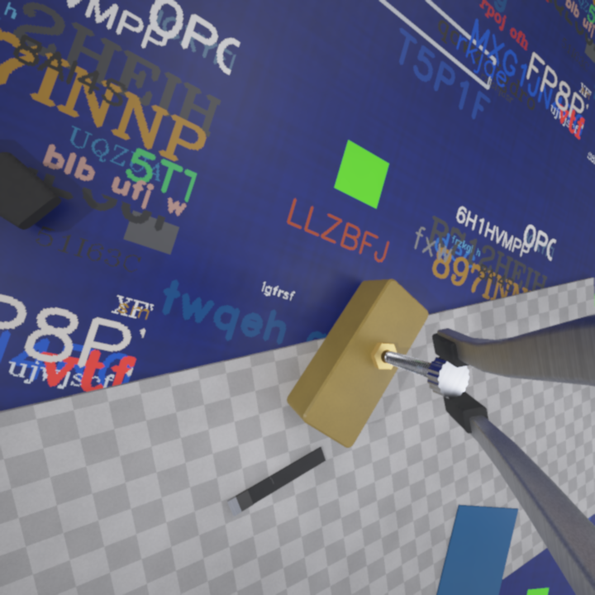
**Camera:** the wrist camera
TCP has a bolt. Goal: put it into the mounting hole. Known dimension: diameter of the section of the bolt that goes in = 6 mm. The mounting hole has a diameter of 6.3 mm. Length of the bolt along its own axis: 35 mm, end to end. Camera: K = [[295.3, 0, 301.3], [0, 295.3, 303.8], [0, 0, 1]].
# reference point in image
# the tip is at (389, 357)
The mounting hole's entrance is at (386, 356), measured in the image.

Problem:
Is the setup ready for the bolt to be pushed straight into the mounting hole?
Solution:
Yes. It's lined up and straight, so guide it straight in.

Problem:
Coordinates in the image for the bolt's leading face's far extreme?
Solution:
(394, 358)

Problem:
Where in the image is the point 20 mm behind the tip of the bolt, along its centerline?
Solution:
(422, 368)

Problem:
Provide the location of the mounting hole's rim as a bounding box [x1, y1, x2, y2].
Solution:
[380, 349, 392, 363]

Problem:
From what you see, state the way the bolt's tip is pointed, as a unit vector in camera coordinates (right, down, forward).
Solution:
[-0.36, -0.04, 0.93]

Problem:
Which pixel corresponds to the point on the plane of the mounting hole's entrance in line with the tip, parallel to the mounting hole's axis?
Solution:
(386, 356)

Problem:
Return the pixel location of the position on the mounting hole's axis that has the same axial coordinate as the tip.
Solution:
(389, 357)
